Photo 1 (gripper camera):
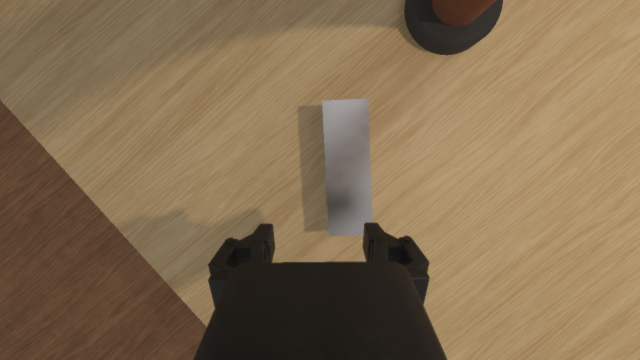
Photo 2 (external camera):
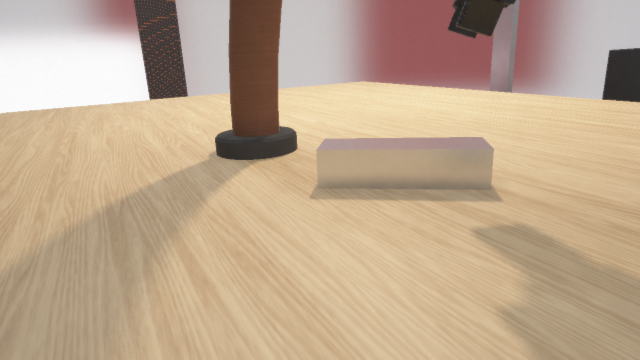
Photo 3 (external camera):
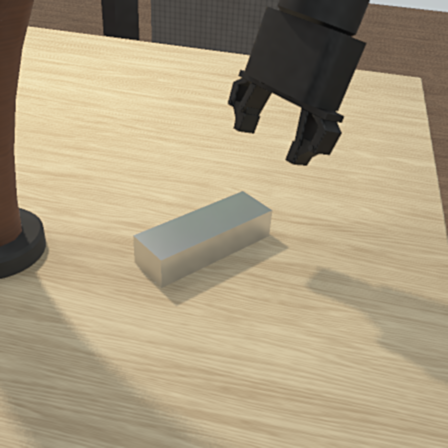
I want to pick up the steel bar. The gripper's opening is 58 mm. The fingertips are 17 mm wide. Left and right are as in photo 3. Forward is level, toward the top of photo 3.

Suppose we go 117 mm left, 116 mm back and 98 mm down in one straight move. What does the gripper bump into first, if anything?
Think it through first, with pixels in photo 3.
Path of the gripper's tip: (268, 146) to (113, 323)
Height above the table: 110 mm to 12 mm
Nothing is in the way.
Answer: Nothing
